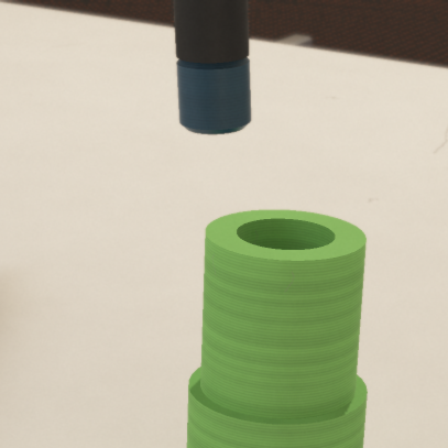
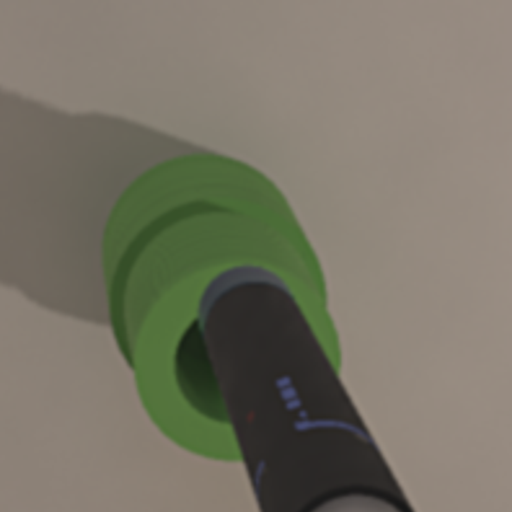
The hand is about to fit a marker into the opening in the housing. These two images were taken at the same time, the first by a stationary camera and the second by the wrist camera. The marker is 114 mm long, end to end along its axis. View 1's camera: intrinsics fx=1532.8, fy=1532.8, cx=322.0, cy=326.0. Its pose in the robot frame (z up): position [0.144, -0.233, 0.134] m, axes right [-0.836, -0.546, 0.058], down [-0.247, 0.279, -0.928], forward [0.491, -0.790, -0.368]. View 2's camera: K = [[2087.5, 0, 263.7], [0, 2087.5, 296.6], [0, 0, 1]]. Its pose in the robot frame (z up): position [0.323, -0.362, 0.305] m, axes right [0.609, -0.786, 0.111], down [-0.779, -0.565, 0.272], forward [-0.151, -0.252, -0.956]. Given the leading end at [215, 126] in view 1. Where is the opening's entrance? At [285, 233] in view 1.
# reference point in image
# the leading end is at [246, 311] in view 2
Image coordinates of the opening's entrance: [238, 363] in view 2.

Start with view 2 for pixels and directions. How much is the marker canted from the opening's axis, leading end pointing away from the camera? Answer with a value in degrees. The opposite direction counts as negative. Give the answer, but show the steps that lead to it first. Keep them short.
Leading end at [246, 311]
50 mm back along its center line: [295, 424]
If it were straight, that would be at [300, 461]
The difference has a component of 35.6 px nearer to the camera
At about 10.06 px/mm, that's 35.6 / 10.06 = 3.5 mm
Its back end leans asin(3.5 / 50) = 4° that way, so its leading end points further from the camera
Answer: 4
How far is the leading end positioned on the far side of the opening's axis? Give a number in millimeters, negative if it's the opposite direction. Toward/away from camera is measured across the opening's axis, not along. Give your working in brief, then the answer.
View 2: leading end at [246, 311], opening at [238, 363]
View 1: leading end at [215, 126], opening at [285, 233]
Let g be the gap along the axis, d the offset away from view 2's camera, and s the offset to the right in view 2
s ≈ 3.0 mm
In view 2 it looks -5.4 mm out along the axis: 0.32 g + 0.95 d - 0.02 s = -5.4
In view 1 it looks 16.2 mm out along the axis: 0.95 g + 0.12 d + 0.29 s = 16.2
Solving: g = 17.6 mm, d = -11.5 mm
Answer: -11.5
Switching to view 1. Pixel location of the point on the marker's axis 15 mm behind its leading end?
[211, 31]
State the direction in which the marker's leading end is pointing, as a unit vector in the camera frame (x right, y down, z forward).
[0.01, 0.92, 0.38]
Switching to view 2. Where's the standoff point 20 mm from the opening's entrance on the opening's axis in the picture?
[254, 415]
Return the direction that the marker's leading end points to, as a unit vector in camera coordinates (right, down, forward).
[-0.10, -0.20, 0.97]
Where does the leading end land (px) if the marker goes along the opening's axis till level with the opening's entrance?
[231, 272]
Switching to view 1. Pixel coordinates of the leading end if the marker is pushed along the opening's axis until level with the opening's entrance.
[212, 233]
